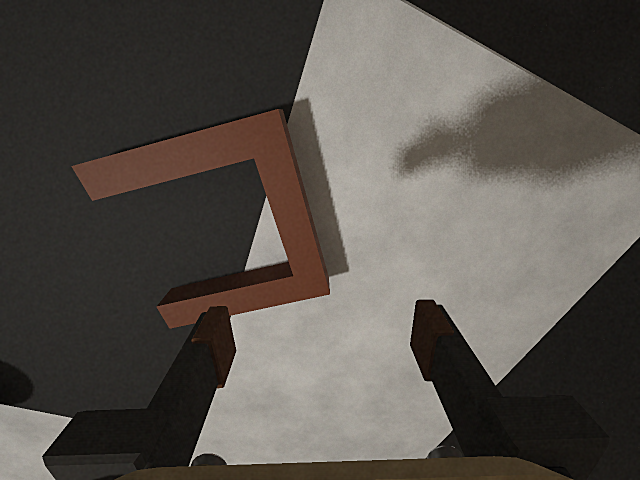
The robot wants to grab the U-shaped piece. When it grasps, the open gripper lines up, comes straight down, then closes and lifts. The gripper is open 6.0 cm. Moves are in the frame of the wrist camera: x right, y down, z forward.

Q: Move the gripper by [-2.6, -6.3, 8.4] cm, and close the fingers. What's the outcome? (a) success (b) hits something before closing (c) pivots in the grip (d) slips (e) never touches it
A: e

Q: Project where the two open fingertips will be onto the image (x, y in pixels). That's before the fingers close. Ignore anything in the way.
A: [233, 187] and [327, 184]

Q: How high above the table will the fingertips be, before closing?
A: 2.8 cm

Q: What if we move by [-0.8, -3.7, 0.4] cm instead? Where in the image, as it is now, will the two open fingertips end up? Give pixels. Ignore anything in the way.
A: [213, 219] and [385, 213]

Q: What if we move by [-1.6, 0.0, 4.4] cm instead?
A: [228, 301] and [351, 297]

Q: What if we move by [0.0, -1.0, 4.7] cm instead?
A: [261, 279] and [381, 276]
